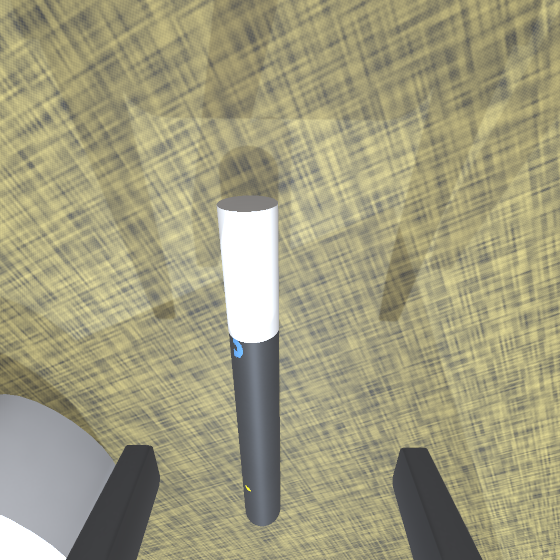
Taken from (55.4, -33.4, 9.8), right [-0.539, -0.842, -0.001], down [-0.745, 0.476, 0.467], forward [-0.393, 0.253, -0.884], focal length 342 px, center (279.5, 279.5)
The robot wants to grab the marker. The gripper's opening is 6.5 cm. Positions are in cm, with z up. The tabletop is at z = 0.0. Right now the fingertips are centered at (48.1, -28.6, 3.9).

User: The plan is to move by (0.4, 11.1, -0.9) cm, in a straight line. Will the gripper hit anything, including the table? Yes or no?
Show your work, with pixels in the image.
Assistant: Path of the gripper's tip: (276, 463) to (19, 537)
Height above the table: 3.9 cm to 3.0 cm
After 5.2 cm, a finger hits the oval block at (19, 525).
Answer: Yes
